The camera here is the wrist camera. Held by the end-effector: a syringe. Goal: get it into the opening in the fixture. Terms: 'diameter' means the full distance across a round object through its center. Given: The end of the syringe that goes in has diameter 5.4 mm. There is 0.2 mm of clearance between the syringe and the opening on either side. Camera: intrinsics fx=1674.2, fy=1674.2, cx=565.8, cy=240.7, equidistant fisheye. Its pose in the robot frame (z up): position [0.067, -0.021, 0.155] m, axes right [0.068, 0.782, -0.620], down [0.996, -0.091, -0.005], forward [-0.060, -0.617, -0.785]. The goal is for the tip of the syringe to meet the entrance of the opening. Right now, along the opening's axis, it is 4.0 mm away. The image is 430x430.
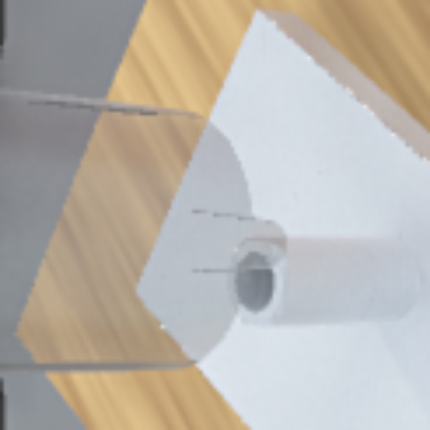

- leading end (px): x=270, y=244
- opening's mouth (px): x=254, y=282
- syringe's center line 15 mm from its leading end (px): x=136, y=238
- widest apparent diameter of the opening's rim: 61 px
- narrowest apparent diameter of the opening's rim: 40 px
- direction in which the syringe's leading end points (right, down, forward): [0.61, 0.04, 0.79]
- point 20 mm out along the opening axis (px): x=79, y=284
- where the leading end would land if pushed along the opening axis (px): x=303, y=244

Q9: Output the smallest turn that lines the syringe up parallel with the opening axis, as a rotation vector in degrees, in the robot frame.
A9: [1, 2, 0]

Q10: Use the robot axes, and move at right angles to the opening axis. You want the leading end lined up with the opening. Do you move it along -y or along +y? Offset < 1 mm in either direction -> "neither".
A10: -y

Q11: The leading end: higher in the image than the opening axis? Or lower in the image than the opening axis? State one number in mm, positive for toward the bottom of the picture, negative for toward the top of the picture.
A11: -3.4

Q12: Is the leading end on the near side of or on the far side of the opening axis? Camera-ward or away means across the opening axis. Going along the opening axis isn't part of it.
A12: near side

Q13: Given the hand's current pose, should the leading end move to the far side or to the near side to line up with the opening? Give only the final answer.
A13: far side

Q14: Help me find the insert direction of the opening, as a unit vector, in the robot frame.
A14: [0.00, 0.00, -1.00]

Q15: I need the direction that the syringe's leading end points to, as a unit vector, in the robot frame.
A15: [0.03, -0.01, -1.00]

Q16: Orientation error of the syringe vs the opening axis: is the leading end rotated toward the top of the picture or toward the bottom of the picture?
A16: down

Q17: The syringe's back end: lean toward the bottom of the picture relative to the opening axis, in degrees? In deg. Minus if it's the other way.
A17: -2
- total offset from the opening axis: 7.6 mm
